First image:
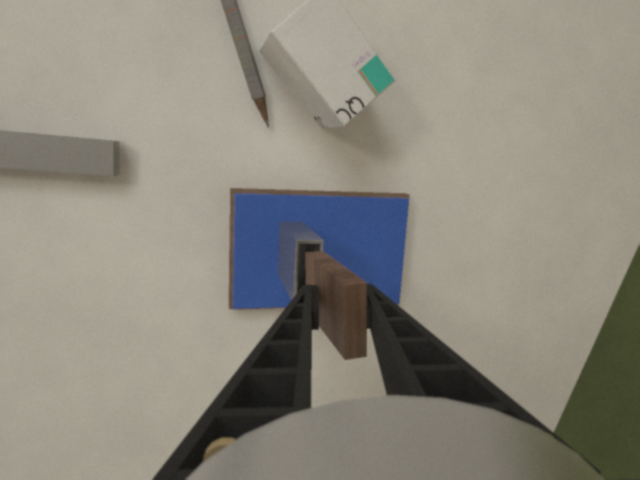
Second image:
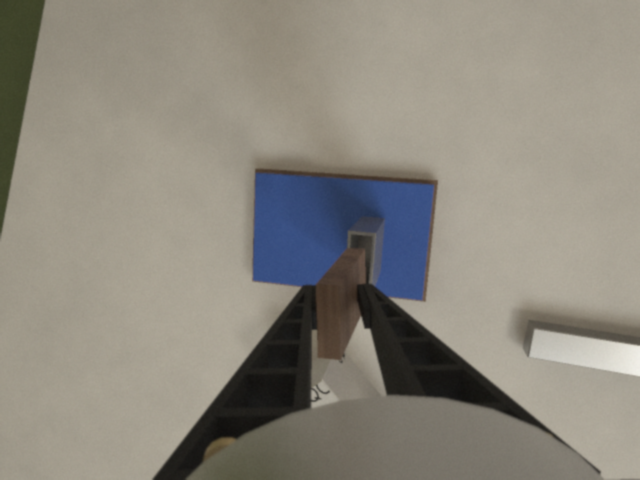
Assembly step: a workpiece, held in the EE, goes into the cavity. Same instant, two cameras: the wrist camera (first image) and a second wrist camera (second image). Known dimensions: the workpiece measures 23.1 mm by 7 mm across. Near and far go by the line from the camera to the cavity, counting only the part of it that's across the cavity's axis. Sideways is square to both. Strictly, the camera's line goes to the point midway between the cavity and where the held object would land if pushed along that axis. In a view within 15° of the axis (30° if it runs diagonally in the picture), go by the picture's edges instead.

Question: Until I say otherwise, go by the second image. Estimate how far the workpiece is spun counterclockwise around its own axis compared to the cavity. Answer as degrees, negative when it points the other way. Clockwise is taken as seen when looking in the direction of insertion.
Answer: 4

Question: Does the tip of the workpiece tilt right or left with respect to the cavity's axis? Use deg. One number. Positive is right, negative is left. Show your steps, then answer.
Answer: Tip at (356, 277)
30 mm back along its center line: (340, 303)
If it were straight, that would be at (343, 301)
The difference has a component of 1.8 px left
At about 3.1 px/mm, that's 1.8 / 3.1 = 0.6 mm
Its tail end leans asin(0.6 / 30) = 1° that way, so its tip points right
=> 1

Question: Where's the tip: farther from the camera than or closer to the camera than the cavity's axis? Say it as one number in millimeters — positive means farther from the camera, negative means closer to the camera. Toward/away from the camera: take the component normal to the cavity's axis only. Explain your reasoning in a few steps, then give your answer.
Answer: The second image: tip at (356, 277), cavity at (359, 264)
The first image: tip at (314, 280), cavity at (308, 272)
Let g be the gap along the axis, d the offset away from the second image's camera, and s the offset to the right in the second image
s ≈ 1.3 mm
In the second image it looks 4.9 mm out along the axis: 0.27 g + 0.96 d - 0.01 s = 4.9
In the first image it looks 4.1 mm out along the axis: 0.34 g - 0.44 d - 0.83 s = 4.1
Solving: g = 16.0 mm, d = 0.6 mm
=> 0.6

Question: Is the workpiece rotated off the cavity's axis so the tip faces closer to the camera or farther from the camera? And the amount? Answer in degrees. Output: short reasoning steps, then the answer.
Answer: Tip at (356, 277)
30 mm back along its center line: (340, 303)
If it were straight, that would be at (343, 301)
The difference has a component of 4.0 px farther from the camera
At about 2.89 px/mm, that's 4.0 / 2.89 = 1.4 mm
Its tail end leans asin(1.4 / 30) = 3° that way, so its tip points closer to the camera
=> 3° closer

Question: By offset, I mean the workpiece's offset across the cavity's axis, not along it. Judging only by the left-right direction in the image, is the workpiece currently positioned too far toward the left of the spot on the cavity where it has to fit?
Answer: No

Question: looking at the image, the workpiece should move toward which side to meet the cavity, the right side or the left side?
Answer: the left side
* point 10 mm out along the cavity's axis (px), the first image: (313, 279)
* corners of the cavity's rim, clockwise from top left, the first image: (299, 243), (320, 243), (317, 300), (296, 301)
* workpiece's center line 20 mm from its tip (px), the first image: (329, 295)
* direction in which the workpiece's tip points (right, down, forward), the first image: [-0.27, -0.17, 0.95]
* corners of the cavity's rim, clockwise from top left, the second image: (350, 234), (372, 236), (368, 294), (347, 291)
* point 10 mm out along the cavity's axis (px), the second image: (356, 270)
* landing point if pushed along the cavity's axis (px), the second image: (361, 267)
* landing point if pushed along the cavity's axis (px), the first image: (306, 269)

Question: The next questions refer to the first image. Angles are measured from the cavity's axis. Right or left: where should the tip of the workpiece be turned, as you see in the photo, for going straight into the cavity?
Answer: right

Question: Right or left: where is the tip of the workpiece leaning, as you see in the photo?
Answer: left
